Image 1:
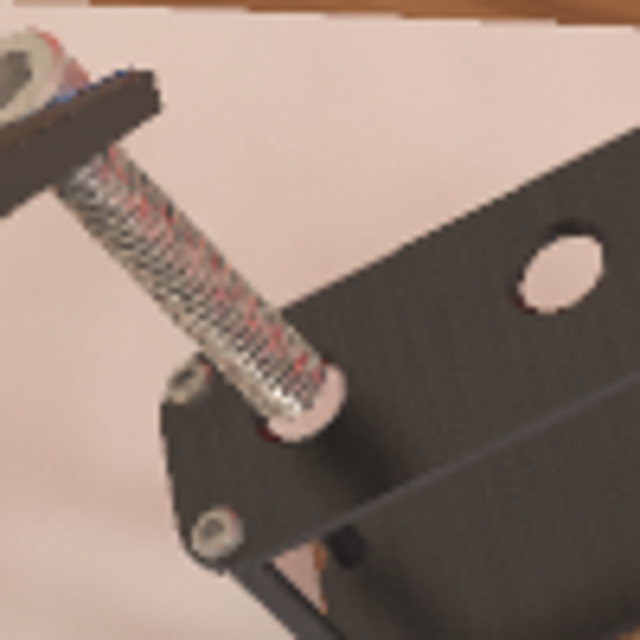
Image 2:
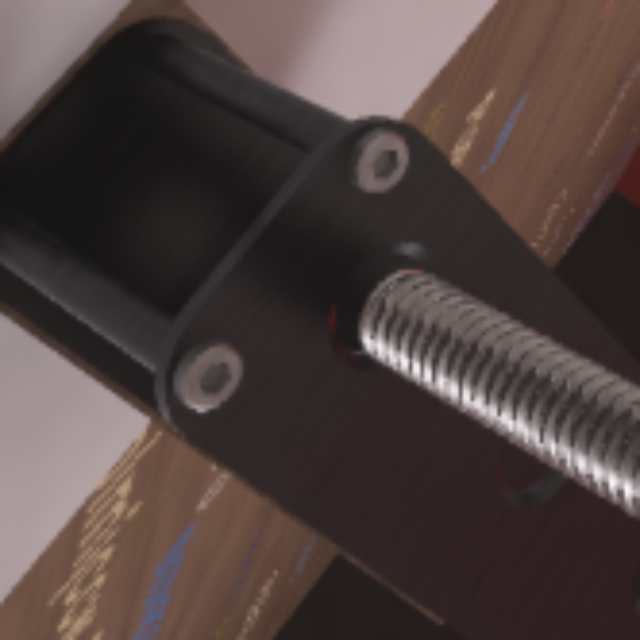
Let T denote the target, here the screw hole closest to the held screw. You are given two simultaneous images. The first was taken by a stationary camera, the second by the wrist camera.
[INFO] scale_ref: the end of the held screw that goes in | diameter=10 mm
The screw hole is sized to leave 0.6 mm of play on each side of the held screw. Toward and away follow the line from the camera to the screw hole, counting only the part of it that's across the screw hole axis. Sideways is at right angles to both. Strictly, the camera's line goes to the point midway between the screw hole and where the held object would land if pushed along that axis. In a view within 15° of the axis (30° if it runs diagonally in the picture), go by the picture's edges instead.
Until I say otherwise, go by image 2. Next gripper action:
It's lined up and straight, so push it straight in.
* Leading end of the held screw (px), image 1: (293, 388)
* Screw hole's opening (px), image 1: (300, 395)
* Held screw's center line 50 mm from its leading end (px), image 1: (77, 160)
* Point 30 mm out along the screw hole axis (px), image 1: (174, 263)
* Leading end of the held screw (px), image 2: (395, 311)
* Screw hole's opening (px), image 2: (385, 305)
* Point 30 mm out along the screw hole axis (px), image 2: (579, 417)
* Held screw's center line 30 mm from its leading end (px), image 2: (591, 424)
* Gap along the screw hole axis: 1.7 mm
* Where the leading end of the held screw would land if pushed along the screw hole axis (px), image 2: (385, 306)
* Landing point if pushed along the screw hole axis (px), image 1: (300, 395)
